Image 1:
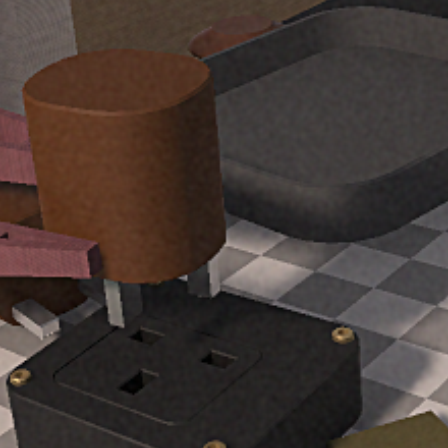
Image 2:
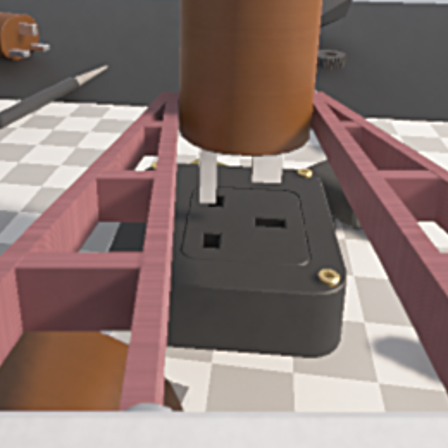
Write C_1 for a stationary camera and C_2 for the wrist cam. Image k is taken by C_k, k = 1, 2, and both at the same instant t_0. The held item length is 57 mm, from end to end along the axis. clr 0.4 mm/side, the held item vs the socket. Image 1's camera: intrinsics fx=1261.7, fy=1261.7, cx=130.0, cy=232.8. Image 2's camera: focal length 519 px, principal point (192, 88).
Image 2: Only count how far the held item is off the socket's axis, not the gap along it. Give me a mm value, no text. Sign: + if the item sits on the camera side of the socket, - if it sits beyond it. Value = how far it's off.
3.5

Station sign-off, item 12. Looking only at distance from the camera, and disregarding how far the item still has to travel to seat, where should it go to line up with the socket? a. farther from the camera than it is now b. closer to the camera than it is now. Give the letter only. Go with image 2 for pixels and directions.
a

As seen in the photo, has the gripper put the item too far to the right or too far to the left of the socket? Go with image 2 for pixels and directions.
It has put it too far to the left.

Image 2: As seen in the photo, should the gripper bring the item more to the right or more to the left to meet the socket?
It should bring it more to the right.

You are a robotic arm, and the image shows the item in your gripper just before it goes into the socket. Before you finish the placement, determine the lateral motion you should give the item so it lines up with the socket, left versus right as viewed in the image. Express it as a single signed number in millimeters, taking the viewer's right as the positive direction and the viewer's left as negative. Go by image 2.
+2.1 mm

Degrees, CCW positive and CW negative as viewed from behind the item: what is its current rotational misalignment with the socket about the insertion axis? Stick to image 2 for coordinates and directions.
6°
